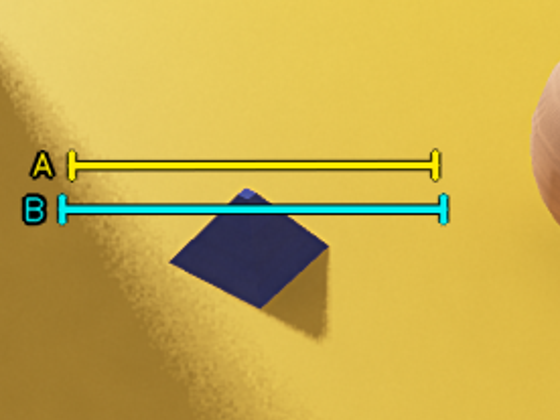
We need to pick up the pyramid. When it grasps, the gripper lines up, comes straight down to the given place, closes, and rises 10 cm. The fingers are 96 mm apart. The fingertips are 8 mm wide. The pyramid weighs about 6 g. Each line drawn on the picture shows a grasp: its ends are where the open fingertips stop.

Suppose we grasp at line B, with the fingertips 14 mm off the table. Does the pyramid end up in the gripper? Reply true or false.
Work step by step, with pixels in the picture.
Open fingertips: (62, 209) and (443, 209)
Way in: clear.
The fingers overlap it by 6 mm from their tips.
They meet a corner or a slope.
That's too steep for friction to hold.
Answer: false
